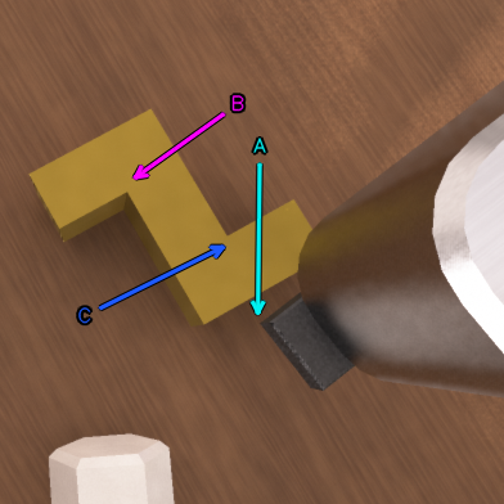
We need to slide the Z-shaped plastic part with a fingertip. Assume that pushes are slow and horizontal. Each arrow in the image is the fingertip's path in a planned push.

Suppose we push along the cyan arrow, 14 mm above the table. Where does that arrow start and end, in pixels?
From (259, 164) to (257, 312)

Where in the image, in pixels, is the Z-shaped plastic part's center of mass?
(171, 222)

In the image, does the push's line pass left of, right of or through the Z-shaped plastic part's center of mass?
Right of it

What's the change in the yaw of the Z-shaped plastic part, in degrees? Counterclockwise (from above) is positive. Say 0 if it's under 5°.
-37
